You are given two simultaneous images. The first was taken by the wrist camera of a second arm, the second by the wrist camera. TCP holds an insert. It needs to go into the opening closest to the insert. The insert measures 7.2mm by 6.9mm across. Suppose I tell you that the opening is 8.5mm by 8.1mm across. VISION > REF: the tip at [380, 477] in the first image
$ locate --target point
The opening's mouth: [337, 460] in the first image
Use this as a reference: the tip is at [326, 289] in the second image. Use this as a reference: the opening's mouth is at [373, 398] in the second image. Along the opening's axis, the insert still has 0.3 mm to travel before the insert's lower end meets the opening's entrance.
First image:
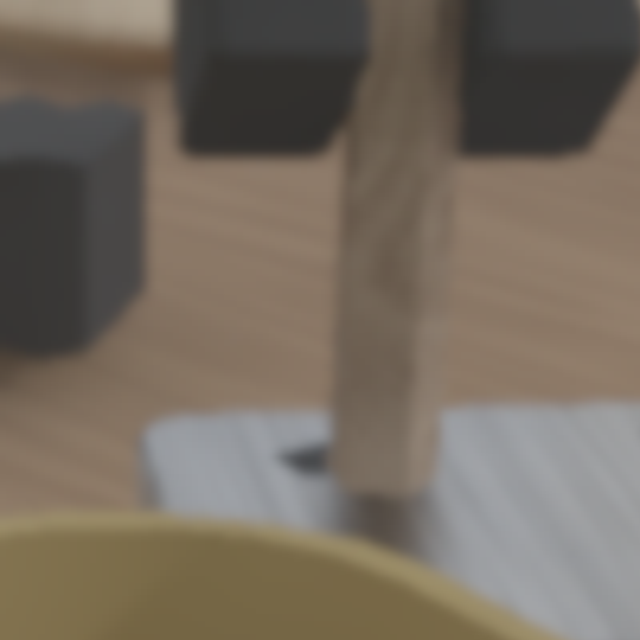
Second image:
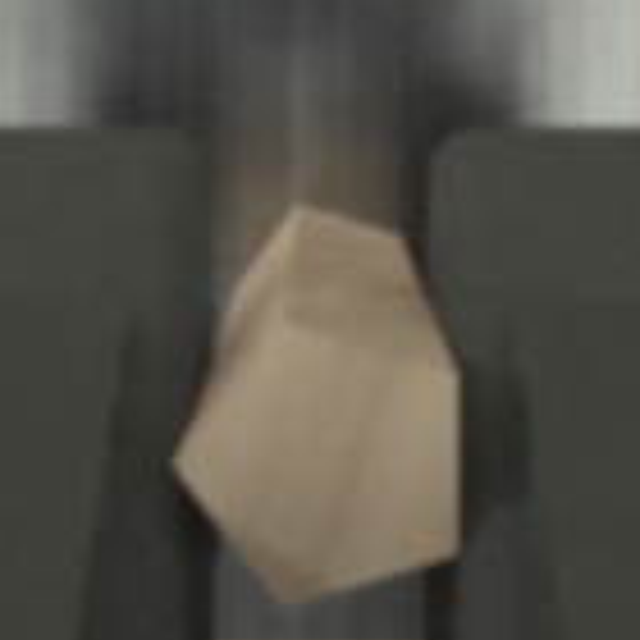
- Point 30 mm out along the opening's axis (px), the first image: [349, 1]
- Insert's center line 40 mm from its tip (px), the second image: [330, 446]
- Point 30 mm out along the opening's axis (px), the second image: [411, 564]
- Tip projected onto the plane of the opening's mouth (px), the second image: [326, 289]
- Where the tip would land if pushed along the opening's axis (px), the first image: [380, 481]
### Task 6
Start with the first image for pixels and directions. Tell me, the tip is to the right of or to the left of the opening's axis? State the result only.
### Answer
Right
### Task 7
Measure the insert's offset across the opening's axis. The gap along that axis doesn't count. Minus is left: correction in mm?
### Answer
-2.8 mm
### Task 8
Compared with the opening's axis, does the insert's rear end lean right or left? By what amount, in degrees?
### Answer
Right, 1°
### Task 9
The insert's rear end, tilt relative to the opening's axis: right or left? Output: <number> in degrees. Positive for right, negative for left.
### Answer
1
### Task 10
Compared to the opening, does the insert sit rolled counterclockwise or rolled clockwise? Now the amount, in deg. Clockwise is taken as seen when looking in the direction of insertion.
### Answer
Clockwise, 18°
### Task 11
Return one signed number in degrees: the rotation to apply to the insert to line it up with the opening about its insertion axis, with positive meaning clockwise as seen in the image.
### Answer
-18
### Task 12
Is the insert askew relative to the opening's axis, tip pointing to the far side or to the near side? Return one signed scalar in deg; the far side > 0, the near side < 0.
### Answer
1
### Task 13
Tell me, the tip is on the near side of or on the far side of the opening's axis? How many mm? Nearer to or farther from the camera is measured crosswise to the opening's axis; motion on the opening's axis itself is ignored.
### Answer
Near side, 4.3 mm
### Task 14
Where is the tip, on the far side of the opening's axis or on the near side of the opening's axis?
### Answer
Near side
